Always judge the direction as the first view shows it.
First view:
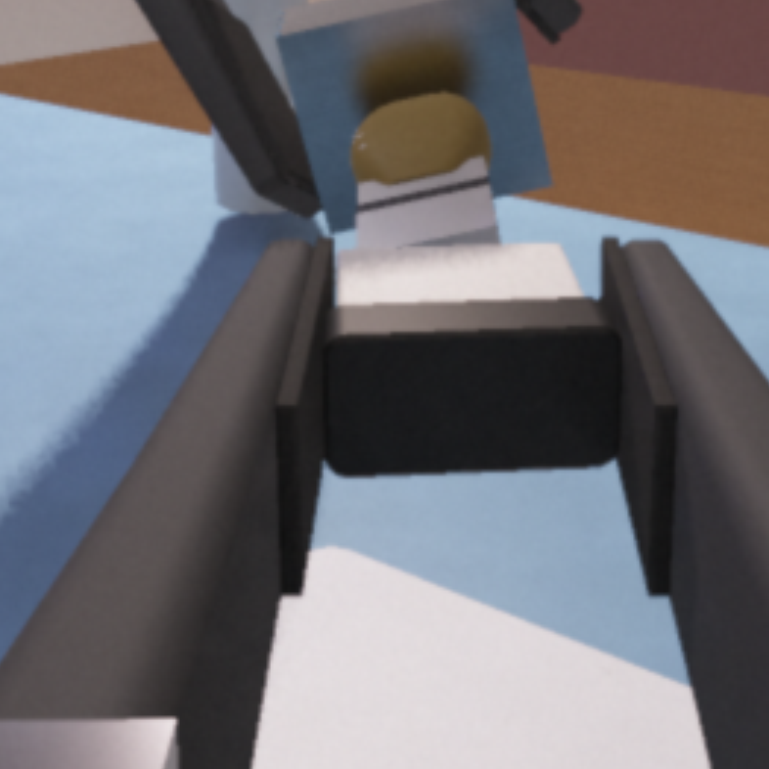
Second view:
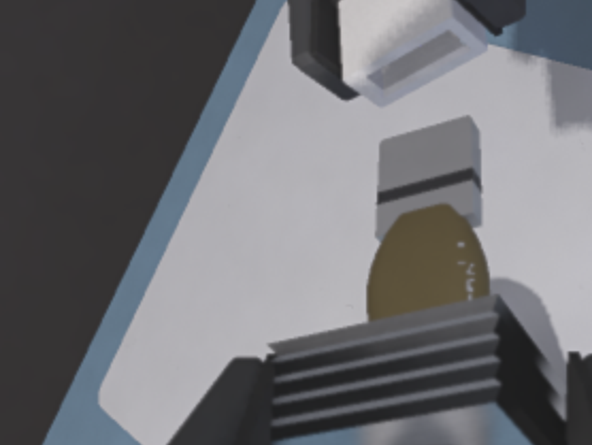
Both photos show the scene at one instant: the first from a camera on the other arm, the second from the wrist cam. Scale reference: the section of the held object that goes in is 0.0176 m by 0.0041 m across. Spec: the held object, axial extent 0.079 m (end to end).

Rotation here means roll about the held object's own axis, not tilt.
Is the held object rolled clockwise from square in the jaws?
Yes
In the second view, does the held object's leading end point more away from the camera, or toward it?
Away
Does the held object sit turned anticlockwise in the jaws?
No
